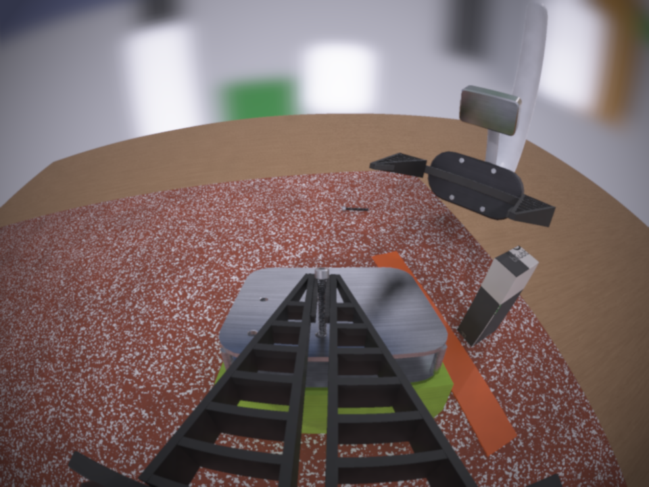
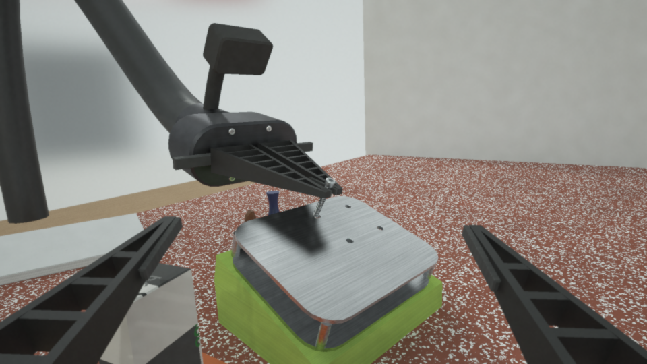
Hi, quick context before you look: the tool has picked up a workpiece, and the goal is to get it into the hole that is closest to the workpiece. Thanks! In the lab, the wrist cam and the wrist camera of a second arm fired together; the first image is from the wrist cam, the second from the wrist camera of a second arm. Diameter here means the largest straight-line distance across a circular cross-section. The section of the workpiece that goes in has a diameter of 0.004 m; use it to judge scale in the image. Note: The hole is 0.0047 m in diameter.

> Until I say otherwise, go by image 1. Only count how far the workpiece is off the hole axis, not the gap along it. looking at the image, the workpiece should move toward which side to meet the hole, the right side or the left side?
the left side
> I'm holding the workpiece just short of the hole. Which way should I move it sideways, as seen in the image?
Left.
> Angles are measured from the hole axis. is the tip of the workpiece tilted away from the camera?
no
